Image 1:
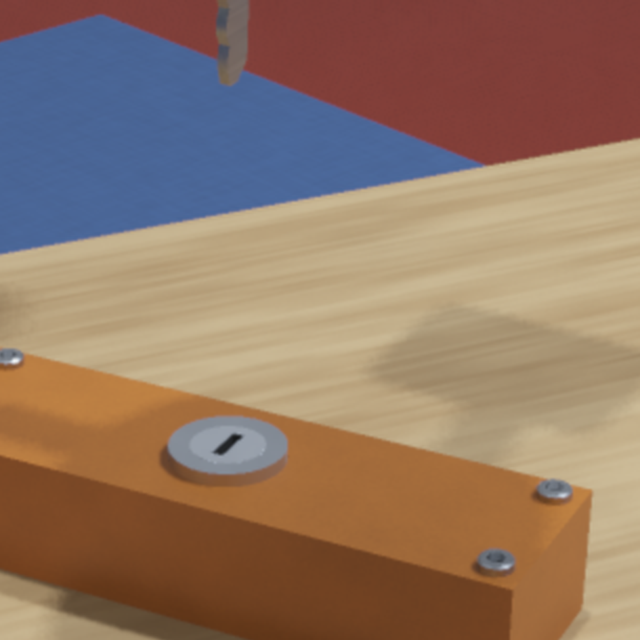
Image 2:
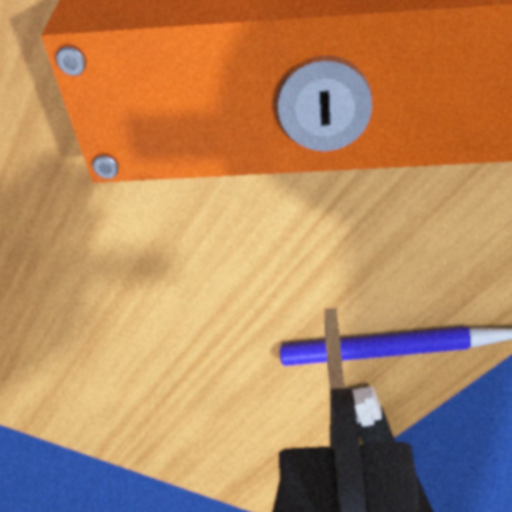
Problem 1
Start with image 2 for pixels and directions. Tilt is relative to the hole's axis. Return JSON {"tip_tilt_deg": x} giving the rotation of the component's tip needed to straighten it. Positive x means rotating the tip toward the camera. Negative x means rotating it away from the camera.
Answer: {"tip_tilt_deg": -2}
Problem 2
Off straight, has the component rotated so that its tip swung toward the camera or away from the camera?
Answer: Toward the camera
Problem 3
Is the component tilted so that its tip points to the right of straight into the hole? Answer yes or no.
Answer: no
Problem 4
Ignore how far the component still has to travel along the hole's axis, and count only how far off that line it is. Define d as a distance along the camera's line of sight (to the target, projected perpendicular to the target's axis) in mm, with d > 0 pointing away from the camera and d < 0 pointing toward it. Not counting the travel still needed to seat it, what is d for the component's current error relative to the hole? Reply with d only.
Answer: -0.7
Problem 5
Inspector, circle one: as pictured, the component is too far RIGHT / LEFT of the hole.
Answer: Right
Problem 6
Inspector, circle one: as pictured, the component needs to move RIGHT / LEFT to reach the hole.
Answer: Left
